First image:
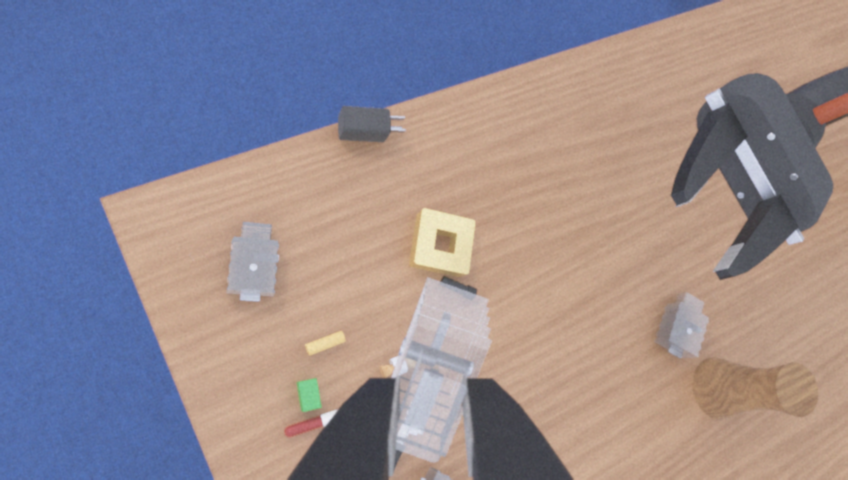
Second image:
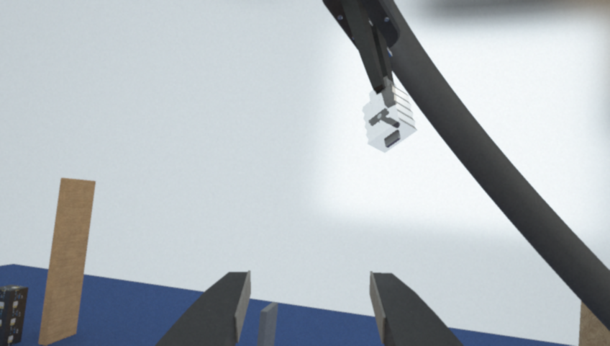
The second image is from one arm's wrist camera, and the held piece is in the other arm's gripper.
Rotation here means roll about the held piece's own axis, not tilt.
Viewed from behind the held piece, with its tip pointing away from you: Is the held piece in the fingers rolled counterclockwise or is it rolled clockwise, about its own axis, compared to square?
Clockwise

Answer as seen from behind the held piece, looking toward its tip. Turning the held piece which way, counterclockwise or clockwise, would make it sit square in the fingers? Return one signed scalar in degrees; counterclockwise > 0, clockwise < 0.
19

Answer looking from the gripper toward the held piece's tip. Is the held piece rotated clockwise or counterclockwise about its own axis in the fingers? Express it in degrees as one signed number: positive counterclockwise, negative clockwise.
-19
